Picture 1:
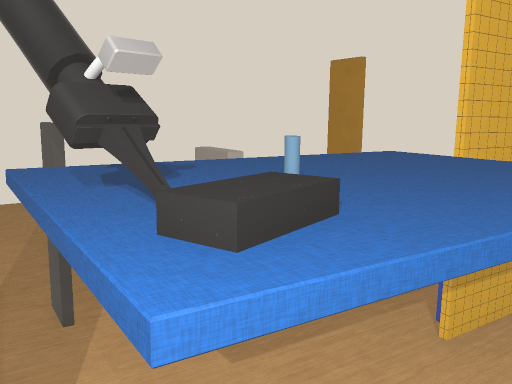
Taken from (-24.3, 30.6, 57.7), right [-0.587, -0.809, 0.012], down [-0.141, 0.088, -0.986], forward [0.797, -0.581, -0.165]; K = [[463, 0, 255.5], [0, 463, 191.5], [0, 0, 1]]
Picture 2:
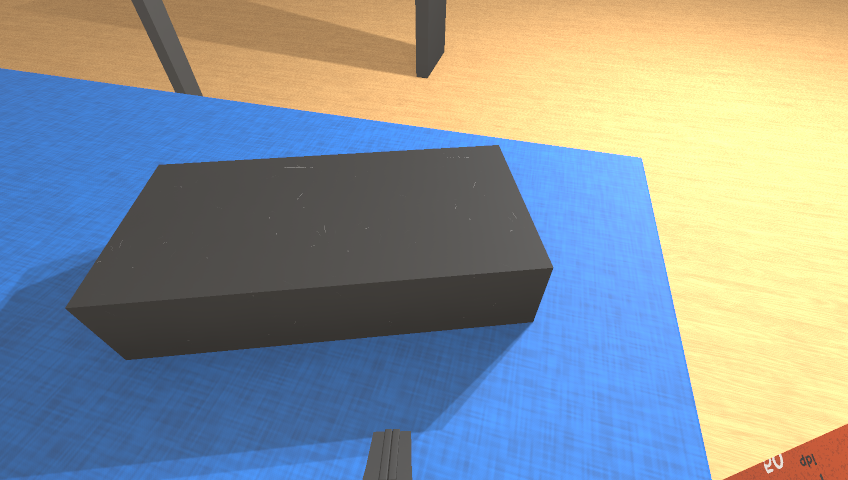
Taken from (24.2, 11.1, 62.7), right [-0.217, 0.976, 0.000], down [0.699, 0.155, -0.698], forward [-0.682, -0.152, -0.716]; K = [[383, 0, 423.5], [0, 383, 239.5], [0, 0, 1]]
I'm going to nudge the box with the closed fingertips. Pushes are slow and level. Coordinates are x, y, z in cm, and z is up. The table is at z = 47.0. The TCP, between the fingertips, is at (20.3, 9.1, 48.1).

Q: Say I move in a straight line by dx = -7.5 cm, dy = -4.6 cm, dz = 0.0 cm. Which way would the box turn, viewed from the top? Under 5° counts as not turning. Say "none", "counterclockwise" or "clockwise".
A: none
